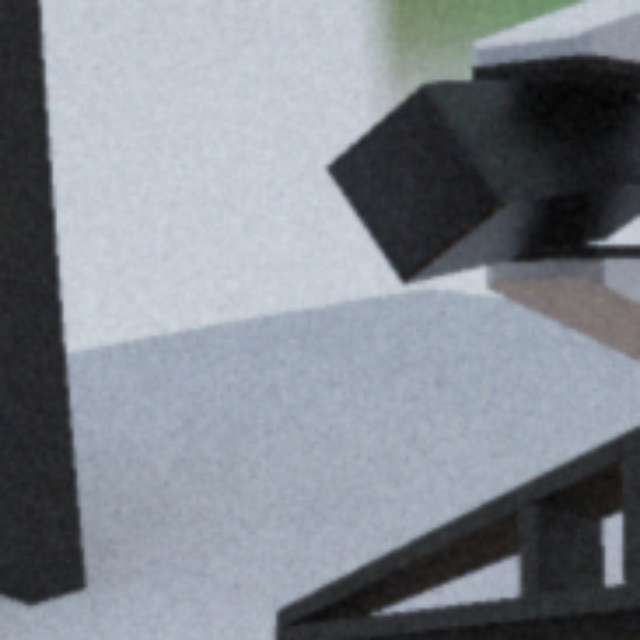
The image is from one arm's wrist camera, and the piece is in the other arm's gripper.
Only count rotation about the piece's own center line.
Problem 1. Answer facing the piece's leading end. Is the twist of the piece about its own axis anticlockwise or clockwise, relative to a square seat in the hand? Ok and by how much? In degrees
31° anticlockwise

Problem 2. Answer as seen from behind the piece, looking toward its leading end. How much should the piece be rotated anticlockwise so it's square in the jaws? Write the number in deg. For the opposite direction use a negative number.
31

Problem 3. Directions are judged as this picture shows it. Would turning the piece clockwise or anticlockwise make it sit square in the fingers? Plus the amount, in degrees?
31° clockwise

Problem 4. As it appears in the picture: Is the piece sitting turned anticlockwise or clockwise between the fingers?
Anticlockwise
